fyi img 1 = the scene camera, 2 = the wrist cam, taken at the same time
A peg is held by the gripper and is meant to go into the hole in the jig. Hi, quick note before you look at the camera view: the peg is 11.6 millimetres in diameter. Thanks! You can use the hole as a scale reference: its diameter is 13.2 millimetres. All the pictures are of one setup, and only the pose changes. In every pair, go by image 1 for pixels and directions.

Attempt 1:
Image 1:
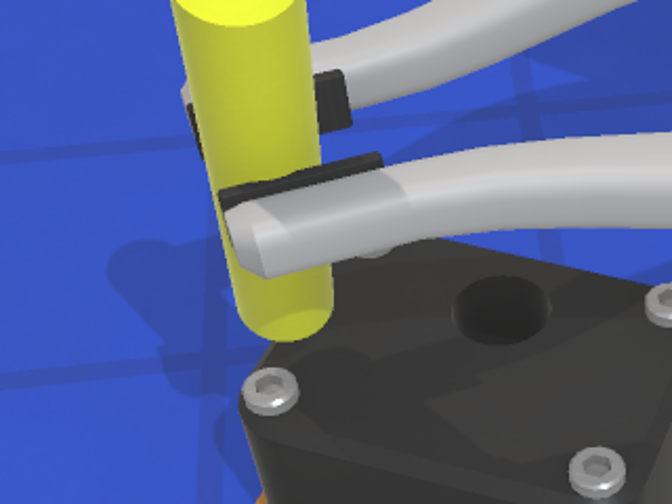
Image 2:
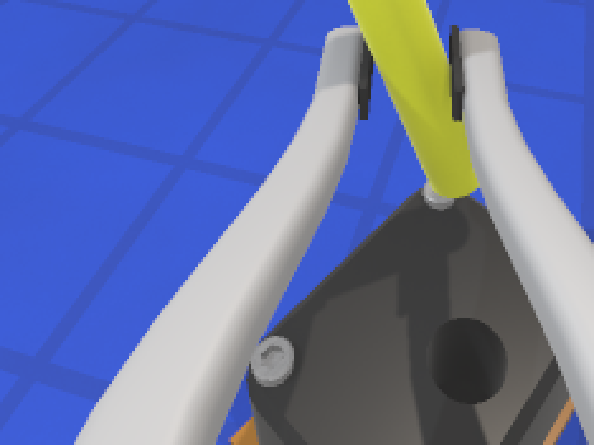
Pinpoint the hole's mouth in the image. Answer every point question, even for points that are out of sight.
x=501, y=309
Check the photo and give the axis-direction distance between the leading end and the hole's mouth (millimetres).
11.2 mm

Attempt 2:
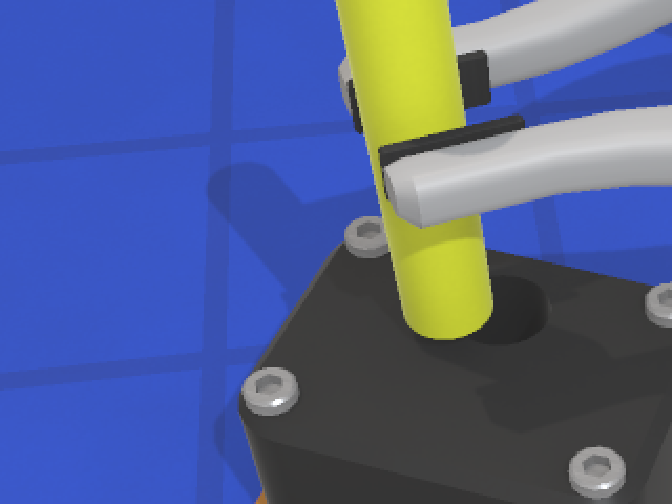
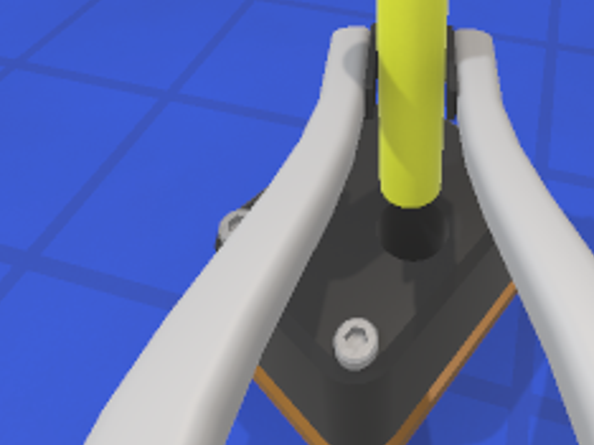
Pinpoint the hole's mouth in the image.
x=501, y=309
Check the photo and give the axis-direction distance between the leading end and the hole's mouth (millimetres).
2.1 mm

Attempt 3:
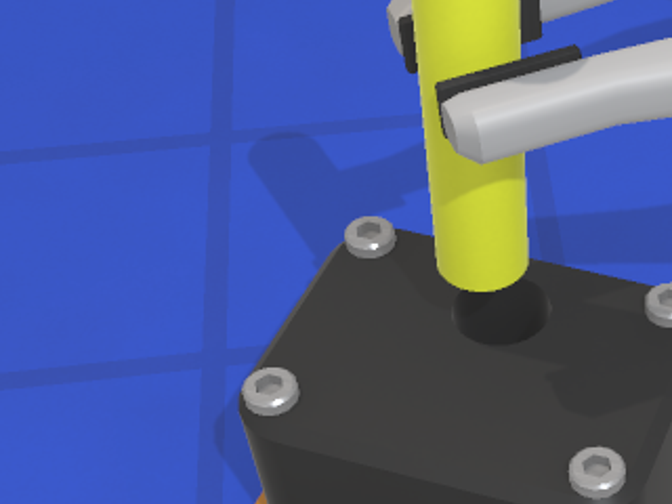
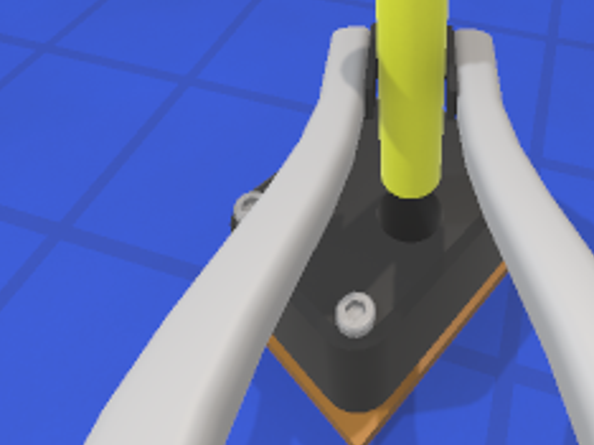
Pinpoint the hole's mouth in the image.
x=501, y=309
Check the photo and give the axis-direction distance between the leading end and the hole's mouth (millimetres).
8.0 mm

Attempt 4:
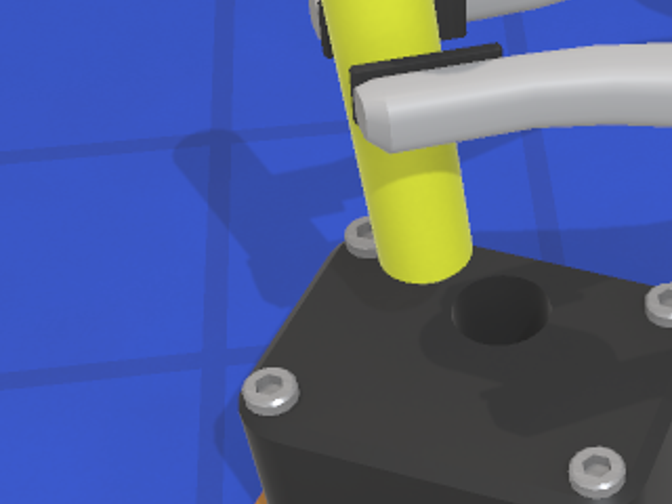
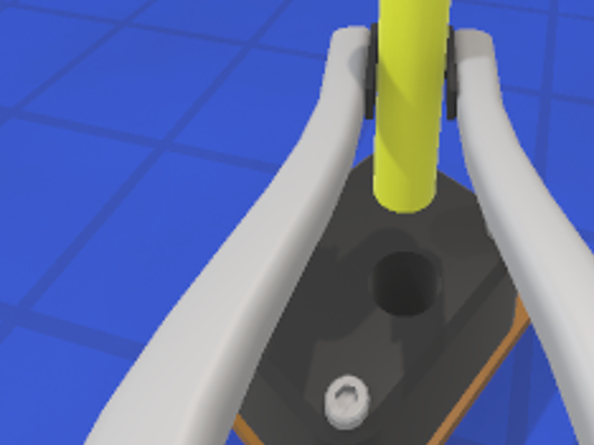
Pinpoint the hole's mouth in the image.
x=501, y=309
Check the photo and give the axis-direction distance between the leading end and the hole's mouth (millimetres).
12.3 mm

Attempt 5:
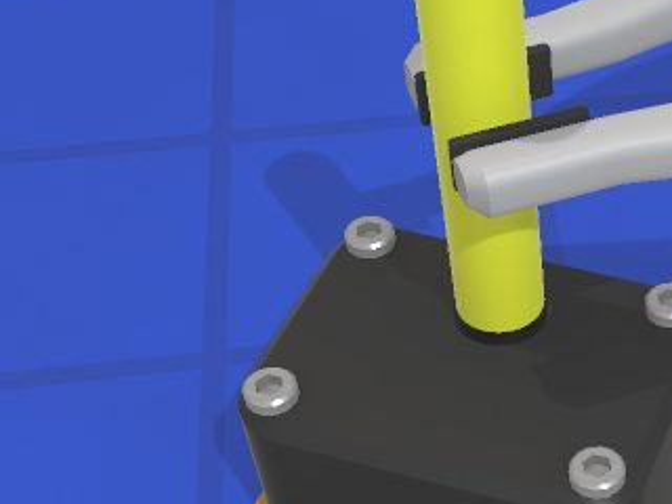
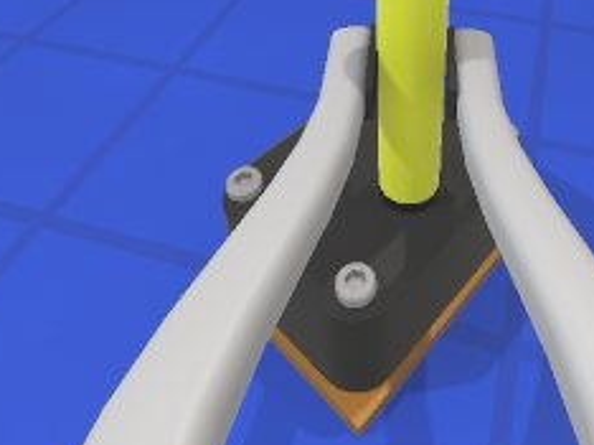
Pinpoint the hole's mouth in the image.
x=501, y=309
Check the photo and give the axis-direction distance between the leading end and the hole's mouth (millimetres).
0.2 mm

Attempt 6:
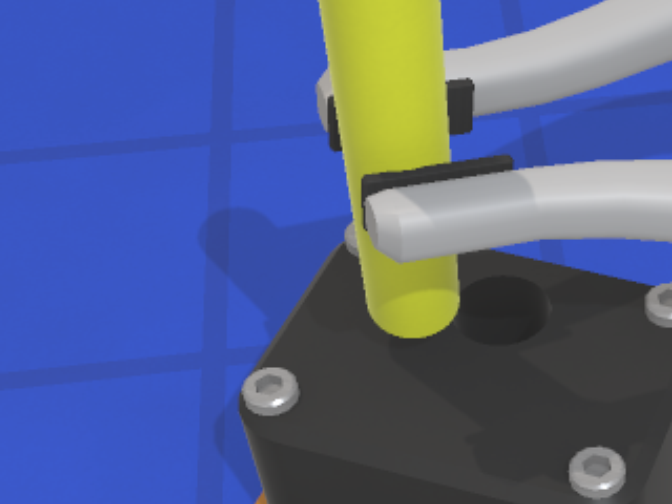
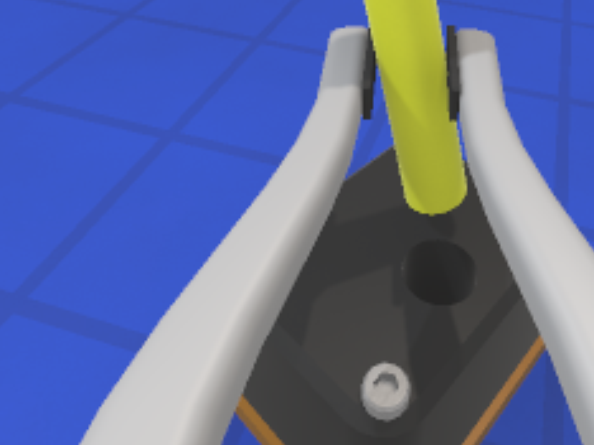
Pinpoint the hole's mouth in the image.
x=501, y=309
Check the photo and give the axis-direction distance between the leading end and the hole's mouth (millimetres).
5.4 mm
